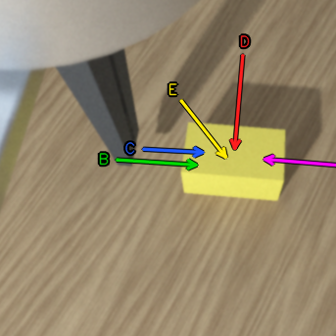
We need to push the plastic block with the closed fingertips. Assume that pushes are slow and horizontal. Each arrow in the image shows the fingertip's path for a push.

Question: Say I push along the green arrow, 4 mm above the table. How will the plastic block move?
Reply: It slides along with almost no turn.
